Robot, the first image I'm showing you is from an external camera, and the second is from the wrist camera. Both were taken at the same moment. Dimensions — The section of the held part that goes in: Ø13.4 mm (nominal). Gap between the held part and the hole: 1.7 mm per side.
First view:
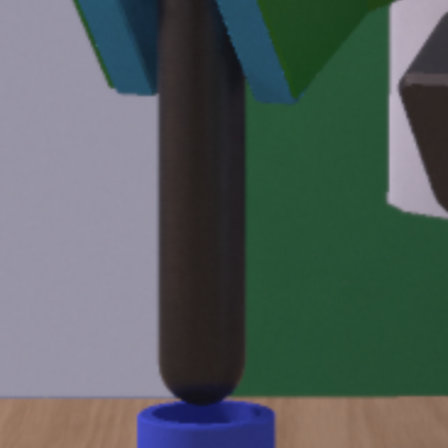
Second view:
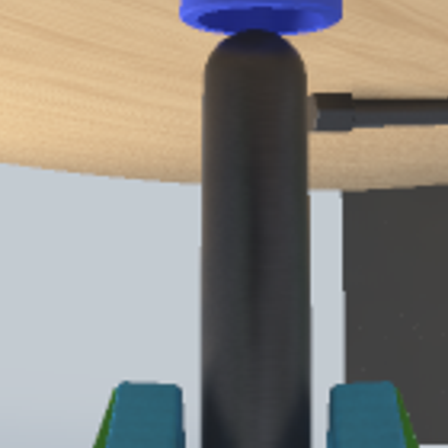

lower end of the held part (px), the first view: [201, 404]
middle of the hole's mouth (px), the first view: [206, 412]
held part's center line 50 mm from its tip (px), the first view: [201, 77]
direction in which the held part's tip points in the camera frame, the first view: [-0.01, 0.99, 0.12]
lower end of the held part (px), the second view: [254, 30]
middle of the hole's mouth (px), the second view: [261, 21]
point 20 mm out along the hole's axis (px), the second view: [261, 172]
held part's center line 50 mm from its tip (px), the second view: [256, 409]
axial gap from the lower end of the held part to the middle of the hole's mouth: 1.3 mm
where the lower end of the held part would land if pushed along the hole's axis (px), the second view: [254, 21]
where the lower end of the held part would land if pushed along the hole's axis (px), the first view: [201, 412]
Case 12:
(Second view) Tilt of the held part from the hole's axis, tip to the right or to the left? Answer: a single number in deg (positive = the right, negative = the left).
-0.2
